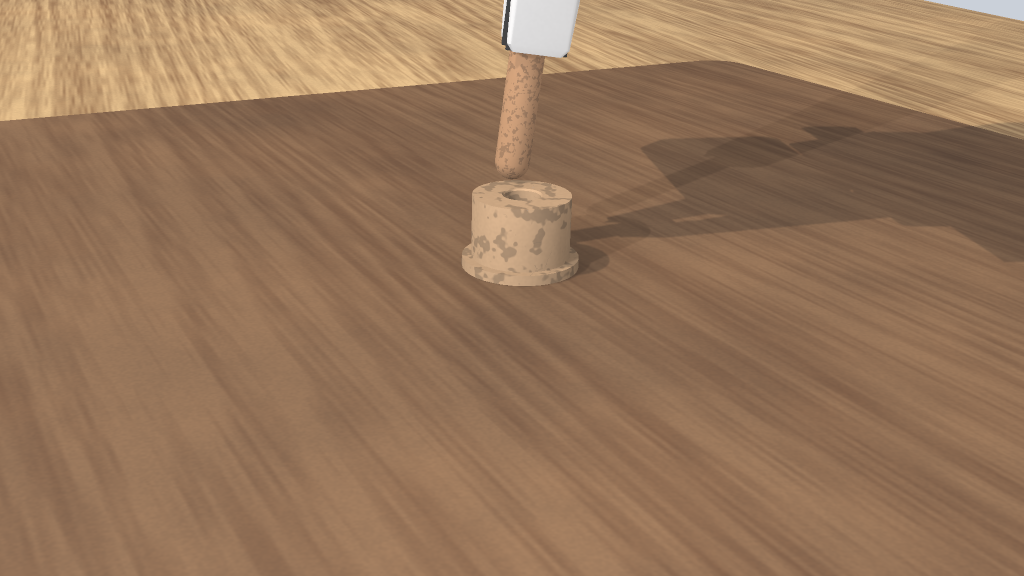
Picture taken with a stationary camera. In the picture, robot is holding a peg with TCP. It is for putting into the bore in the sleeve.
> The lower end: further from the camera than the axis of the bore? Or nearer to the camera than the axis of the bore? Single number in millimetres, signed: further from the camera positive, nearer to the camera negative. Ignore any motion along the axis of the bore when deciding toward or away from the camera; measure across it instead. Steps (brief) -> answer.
Lower end at (510, 178), bore at (522, 194)
Gap along the axis ≈ 0.2 mm
Pushed straight in, it lands at (509, 179)
Its miss has a component of 14.6 px further from the camera
Scale that way ≈ 1.36 px/mm
Offset = 14.6 / 1.36 = 10.7 mm
Final answer: 10.7
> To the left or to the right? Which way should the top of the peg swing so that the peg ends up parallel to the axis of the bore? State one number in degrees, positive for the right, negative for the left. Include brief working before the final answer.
Lower end at (510, 178)
20 mm back along its center line: (522, 86)
If it were straight, that would be at (512, 86)
The difference has a component of 10.2 px to the right
At about 4.73 px/mm, that's 10.2 / 4.73 = 2.2 mm
Its top leans asin(2.2 / 20) = 6° that way, so its lower end points to the left
Final answer: -6
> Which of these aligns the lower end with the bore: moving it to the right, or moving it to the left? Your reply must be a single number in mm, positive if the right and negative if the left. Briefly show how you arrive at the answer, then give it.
Lower end at (510, 178), bore at (522, 194)
Gap along the axis ≈ 0.2 mm
Pushed straight in, it lands at (509, 179)
Its miss has a component of 12.7 px to the left
Scale that way ≈ 4.69 px/mm
Offset = 12.7 / 4.69 = 2.7 mm
Final answer: 2.7
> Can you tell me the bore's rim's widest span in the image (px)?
37
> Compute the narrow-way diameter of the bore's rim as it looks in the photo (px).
11
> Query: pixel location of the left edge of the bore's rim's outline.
(503, 193)
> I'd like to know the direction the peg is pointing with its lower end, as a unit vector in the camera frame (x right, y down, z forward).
[-0.14, 0.94, 0.32]
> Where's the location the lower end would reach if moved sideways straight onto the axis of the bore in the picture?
(522, 193)
